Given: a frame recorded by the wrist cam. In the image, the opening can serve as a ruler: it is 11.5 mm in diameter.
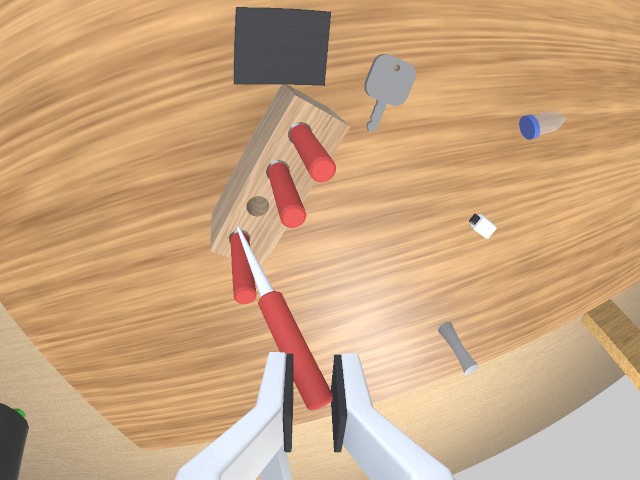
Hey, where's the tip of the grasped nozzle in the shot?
(238, 227)
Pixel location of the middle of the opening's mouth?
(257, 206)
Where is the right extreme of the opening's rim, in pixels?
(269, 205)
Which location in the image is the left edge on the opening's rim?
(246, 207)
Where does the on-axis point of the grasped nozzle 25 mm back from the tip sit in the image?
(258, 272)
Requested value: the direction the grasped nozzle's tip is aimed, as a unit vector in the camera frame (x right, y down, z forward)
[-0.44, -0.74, 0.51]
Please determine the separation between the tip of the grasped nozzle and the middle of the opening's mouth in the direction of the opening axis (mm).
24.3
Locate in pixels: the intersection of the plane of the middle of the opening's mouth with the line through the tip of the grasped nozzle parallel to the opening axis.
(236, 202)
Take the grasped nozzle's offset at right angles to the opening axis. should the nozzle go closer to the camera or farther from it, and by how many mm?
farther from the camera, 3.9 mm
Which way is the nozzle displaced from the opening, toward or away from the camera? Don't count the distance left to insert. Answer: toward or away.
toward
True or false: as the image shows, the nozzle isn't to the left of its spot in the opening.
False
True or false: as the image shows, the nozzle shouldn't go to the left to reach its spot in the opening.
True
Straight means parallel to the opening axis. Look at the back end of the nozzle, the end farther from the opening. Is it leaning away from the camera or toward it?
Away
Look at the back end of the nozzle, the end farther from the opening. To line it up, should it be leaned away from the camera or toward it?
Toward it
